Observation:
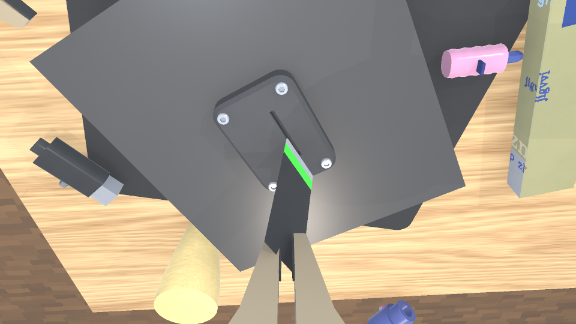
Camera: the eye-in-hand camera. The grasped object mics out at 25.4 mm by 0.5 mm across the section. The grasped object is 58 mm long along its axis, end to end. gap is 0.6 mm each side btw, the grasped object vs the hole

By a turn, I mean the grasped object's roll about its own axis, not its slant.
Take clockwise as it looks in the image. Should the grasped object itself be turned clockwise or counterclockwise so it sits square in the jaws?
Clockwise
